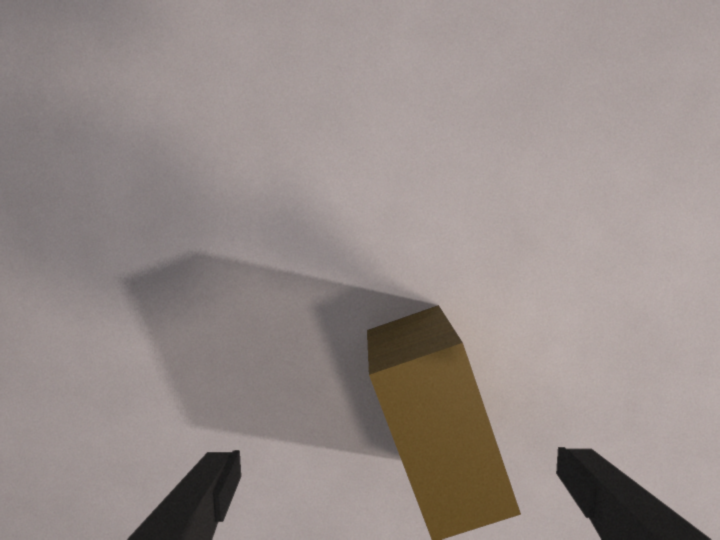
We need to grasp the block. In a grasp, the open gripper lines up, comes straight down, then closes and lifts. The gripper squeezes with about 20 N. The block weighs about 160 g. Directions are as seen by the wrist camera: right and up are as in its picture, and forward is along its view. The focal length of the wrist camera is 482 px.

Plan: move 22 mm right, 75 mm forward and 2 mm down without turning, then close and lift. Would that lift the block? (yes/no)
yes

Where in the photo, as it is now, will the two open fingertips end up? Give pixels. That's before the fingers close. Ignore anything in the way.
[334, 398] and [536, 396]

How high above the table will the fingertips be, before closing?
39 mm

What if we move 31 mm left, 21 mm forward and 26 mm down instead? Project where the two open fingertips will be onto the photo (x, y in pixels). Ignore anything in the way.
[161, 516] and [434, 513]

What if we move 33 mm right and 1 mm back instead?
[357, 464] and [676, 461]
